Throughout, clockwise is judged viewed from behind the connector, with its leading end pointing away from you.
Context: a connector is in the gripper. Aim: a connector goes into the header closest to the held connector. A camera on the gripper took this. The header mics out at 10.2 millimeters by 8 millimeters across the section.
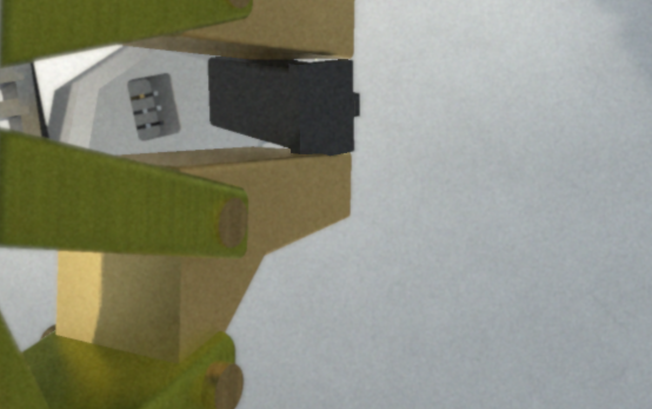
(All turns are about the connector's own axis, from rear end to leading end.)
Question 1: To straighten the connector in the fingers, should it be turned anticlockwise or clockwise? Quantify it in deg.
7.1° clockwise
